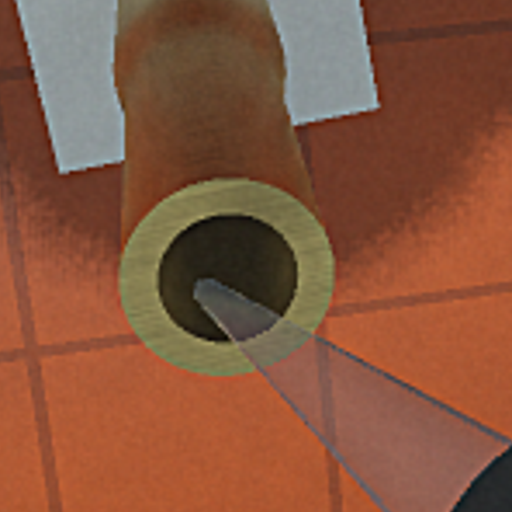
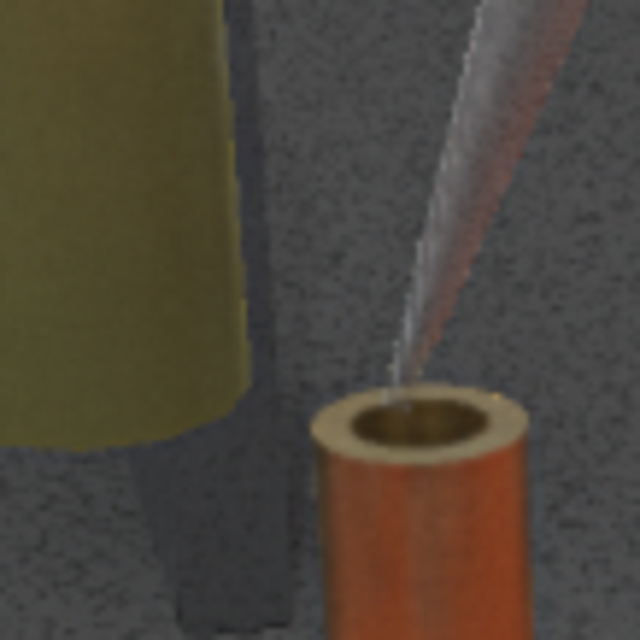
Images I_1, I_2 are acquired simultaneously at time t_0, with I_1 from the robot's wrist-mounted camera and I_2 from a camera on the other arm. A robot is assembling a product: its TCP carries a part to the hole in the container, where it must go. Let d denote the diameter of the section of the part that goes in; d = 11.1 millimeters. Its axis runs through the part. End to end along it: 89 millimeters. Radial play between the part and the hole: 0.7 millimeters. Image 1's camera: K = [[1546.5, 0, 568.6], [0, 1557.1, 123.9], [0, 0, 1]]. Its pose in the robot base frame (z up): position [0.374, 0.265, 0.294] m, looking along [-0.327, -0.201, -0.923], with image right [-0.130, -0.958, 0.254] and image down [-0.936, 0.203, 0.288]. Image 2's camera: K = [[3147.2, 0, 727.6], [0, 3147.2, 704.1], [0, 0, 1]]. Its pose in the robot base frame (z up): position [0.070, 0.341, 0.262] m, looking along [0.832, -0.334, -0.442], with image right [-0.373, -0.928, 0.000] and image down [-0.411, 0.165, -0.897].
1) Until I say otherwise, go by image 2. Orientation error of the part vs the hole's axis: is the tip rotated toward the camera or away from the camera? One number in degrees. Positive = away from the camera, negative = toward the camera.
-4
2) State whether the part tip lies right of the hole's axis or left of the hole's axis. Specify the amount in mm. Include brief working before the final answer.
Tip at (395, 404), hole at (420, 423)
Gap along the axis ≈ 1.9 mm
Pushed straight in, it lands at (396, 425)
Its miss has a component of 24.2 px left
Scale that way ≈ 11.47 px/mm
Offset = 24.2 / 11.47 = 2.1 mm
So: left, 2.1 mm
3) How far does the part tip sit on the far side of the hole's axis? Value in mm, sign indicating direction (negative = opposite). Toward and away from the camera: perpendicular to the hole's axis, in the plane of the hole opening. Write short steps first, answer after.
Image 2: tip at (395, 404), hole at (420, 423)
Image 1: tip at (205, 290), hole at (228, 279)
Let g be the gap along the axis, d the offset away from image 2's camera, and s the offset to the right in image 2
s ≈ -2.1 mm
In image 2 it looks 1.7 mm out along the axis: 0.93 g + 0.36 d = 1.7
In image 1 it looks 0.7 mm out along the axis: 0.38 g - 0.91 d + 0.18 s = 0.7
Solving: g = 2.0 mm, d = -0.4 mm
So: -0.4
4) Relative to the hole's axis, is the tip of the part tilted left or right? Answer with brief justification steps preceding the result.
Tip at (395, 404)
30 mm back along its center line: (506, 80)
If it were straight, that would be at (378, 65)
The difference has a component of 127.9 px right
At about 12.01 px/mm, that's 127.9 / 12.01 = 10.6 mm
Its back end leans asin(10.6 / 30) = 21° that way, so its tip points left
So: left
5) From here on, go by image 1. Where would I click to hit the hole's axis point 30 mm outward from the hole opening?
(249, 438)
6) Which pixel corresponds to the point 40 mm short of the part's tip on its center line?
(440, 476)
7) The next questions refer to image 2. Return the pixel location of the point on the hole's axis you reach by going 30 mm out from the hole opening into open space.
(404, 86)
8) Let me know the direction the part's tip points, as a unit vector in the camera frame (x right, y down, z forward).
[-0.35, 0.88, 0.33]
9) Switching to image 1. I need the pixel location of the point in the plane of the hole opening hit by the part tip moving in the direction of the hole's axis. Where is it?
(204, 281)
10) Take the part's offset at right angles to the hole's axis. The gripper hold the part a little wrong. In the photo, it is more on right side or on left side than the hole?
Left side
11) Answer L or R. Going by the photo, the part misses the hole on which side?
L
